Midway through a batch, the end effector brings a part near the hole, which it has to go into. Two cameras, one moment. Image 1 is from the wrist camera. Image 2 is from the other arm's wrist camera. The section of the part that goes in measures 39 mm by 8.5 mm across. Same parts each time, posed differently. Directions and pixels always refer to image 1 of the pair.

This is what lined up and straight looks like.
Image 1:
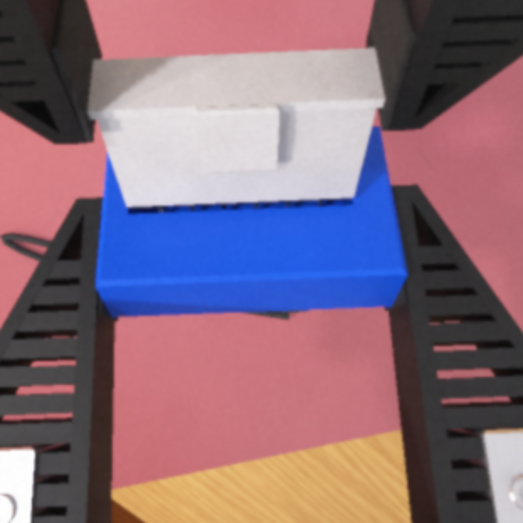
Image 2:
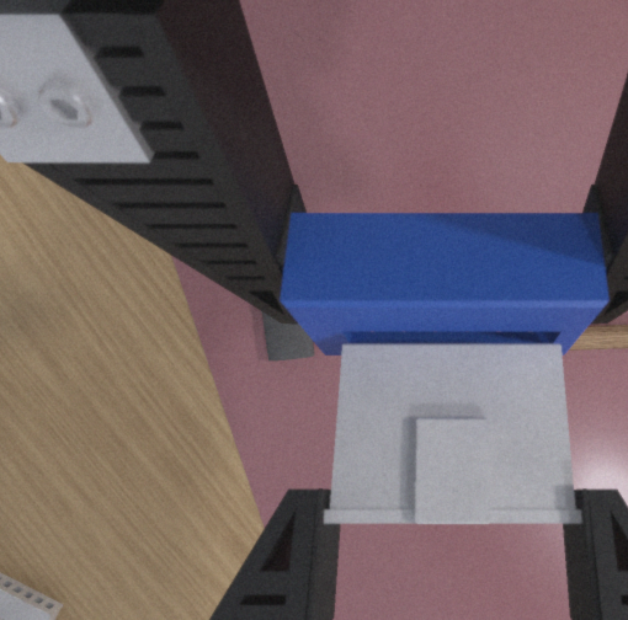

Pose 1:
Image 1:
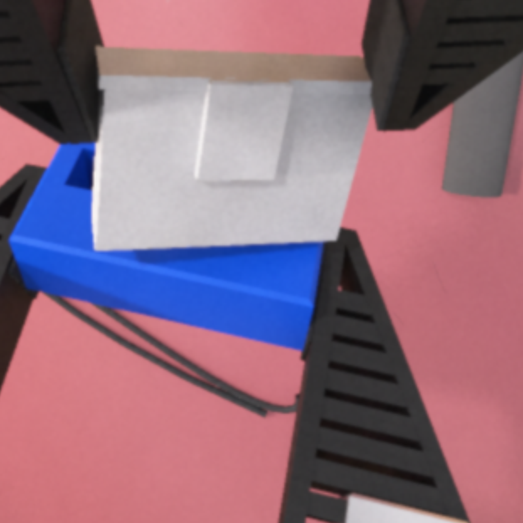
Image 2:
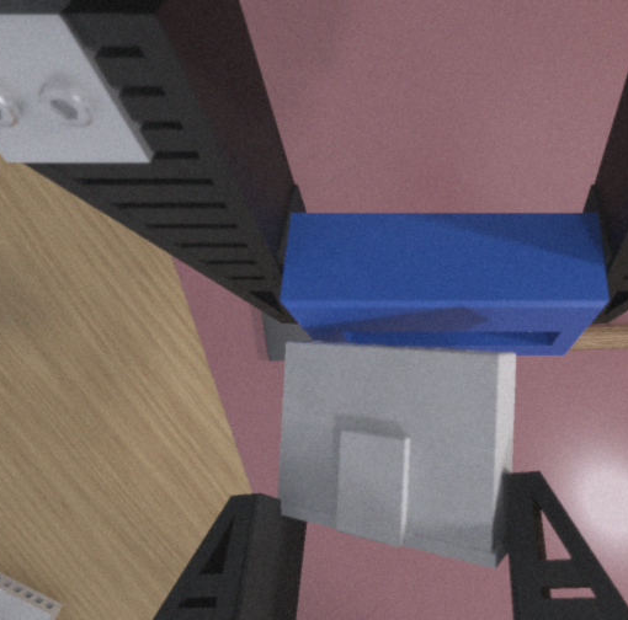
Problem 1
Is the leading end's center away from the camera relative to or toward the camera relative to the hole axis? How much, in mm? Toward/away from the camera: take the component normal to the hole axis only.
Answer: toward, 12.3 mm
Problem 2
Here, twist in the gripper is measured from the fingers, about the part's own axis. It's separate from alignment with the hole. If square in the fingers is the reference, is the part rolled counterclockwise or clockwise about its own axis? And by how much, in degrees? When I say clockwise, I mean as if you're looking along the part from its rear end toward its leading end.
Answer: counterclockwise, 12.5°
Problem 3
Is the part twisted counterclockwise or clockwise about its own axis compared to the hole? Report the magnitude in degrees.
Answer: counterclockwise, 24.4°
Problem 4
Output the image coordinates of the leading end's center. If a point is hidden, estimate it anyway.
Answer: (215, 229)
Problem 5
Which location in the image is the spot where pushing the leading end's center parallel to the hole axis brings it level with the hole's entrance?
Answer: (215, 244)
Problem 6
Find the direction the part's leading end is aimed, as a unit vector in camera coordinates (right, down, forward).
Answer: [-0.14, 0.87, 0.47]

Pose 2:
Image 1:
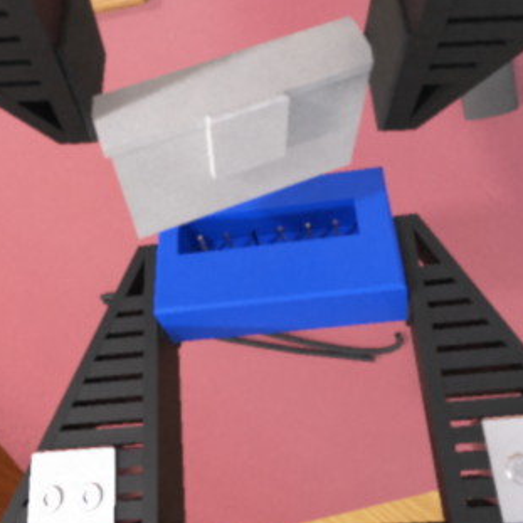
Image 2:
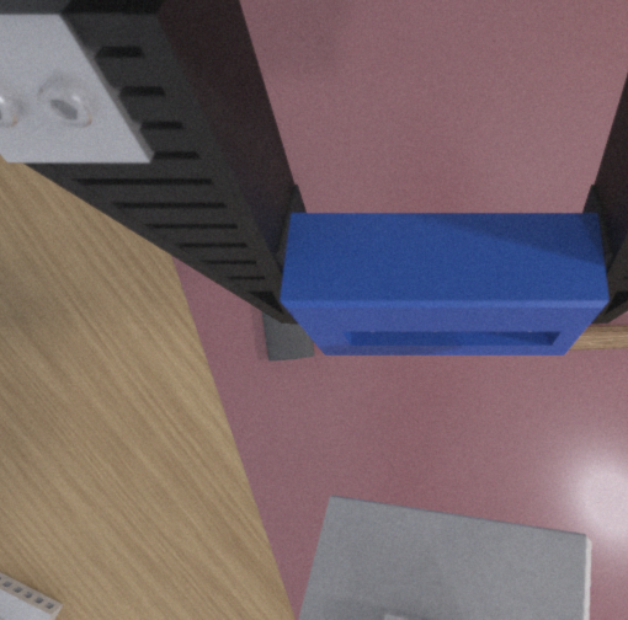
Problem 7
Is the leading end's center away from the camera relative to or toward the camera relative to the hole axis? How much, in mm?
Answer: toward, 7.9 mm
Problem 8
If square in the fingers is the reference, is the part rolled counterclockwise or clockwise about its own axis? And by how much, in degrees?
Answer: counterclockwise, 19.1°
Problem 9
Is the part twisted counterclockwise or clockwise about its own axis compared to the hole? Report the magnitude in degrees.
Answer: counterclockwise, 19.1°
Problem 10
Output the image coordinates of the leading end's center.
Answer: (238, 181)
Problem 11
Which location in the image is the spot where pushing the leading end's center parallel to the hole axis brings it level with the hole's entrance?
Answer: (266, 260)
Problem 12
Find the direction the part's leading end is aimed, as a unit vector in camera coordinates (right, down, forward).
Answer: [0.03, 0.57, 0.82]
